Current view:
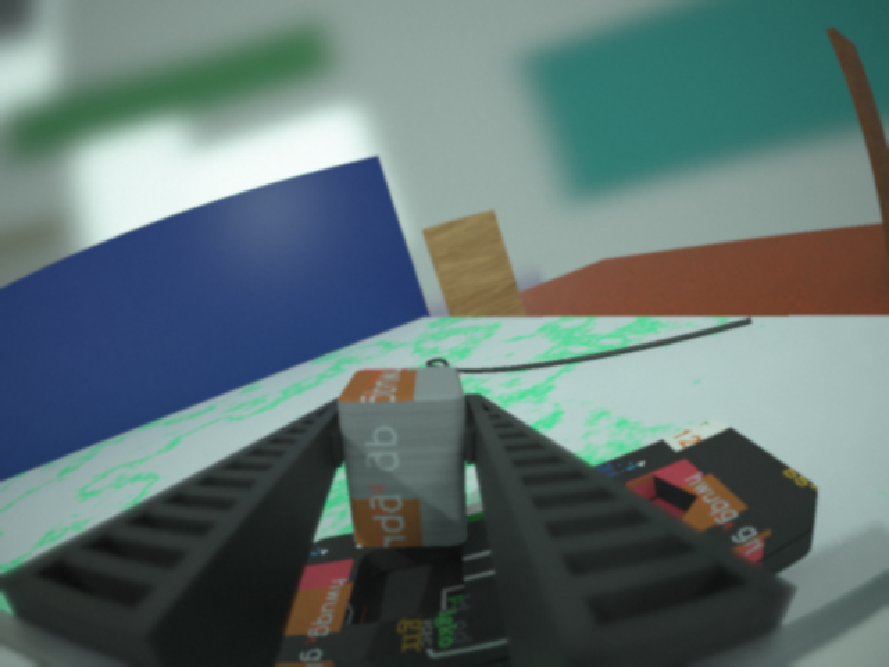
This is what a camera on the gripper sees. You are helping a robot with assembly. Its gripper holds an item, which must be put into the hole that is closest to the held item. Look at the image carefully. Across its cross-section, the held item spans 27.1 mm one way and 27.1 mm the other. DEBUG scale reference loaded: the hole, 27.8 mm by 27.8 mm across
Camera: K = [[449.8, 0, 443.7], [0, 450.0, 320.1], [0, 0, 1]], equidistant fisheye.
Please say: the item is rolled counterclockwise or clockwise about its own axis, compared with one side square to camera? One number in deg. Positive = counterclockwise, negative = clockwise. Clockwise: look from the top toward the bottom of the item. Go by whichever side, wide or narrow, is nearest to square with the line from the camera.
-4
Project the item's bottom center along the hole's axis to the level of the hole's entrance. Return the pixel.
(419, 536)
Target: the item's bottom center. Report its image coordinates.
(411, 519)
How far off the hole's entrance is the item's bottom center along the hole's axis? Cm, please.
0.6 cm
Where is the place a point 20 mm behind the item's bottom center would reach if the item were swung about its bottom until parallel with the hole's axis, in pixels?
(385, 454)
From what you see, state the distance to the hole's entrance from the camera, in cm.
11.2 cm
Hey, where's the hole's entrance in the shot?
(406, 577)
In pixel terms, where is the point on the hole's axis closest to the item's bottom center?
(397, 560)
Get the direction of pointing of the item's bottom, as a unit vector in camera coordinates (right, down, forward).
[0.03, 0.99, 0.13]
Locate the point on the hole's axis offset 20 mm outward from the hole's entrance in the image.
(375, 511)
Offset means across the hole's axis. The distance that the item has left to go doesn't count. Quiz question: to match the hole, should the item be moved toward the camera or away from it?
Toward it
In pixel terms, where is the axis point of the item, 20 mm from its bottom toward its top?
(407, 450)
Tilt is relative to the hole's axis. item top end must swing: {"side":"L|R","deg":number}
{"side":"L","deg":15}
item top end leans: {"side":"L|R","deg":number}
{"side":"R","deg":15}
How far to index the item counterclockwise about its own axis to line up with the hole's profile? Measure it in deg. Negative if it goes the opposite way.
-3
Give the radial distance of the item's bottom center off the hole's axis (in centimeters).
1.7
